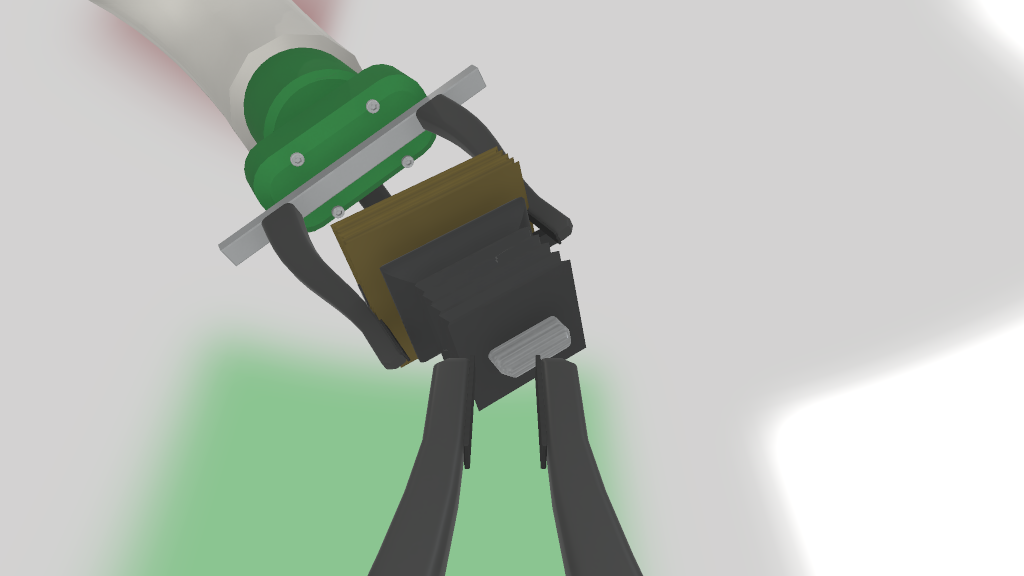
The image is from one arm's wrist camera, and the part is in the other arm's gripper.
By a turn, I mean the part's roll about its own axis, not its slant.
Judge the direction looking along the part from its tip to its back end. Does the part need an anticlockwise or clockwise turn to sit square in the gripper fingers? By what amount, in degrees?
12° anticlockwise
